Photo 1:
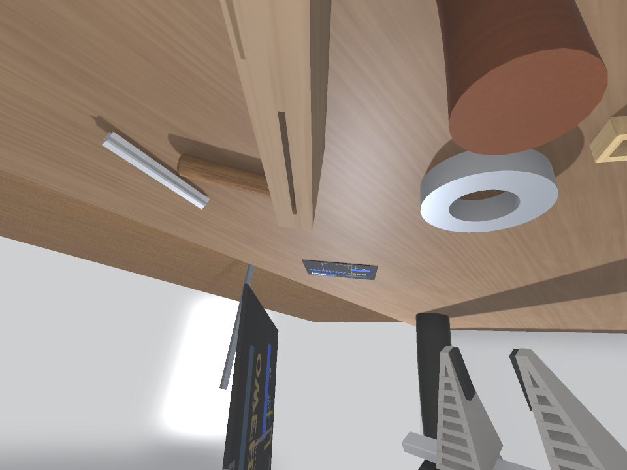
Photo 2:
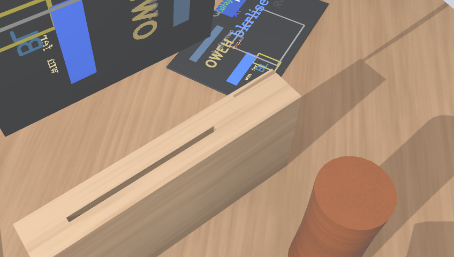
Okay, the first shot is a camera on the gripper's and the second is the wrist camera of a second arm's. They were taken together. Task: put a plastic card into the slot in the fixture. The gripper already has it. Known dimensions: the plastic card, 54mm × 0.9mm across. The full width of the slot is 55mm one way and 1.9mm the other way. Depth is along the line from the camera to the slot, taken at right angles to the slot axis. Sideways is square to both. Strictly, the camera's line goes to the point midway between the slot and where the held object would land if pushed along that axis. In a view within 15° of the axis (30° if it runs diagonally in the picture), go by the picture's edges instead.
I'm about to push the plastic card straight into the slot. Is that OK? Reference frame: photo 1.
Not yet. Swing the plastic card's rear end 6.7 degrees to the left and 4.7 degrees further from the camera, pivoting on its tip. Shift the plastic card 1.1 mm to the left. Then guide it straight in.
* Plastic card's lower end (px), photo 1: [266, 313]
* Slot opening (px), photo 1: [289, 176]
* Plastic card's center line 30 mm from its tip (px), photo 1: [256, 445]
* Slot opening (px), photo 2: [145, 171]
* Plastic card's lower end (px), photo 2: [116, 81]
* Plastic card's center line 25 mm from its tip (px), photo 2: [105, 4]
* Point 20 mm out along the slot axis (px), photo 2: [135, 137]
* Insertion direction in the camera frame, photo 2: [0.00, 0.56, 0.83]
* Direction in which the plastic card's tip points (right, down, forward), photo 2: [-0.12, 0.50, 0.86]
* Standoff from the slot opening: 46.3 mm
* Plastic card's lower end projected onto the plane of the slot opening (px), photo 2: [146, 174]
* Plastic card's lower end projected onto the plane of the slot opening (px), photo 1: [292, 177]
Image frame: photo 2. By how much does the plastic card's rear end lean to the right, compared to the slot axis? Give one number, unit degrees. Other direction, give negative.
5.3
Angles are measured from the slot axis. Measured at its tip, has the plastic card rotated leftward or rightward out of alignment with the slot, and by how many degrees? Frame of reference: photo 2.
Leftward, 5.3°
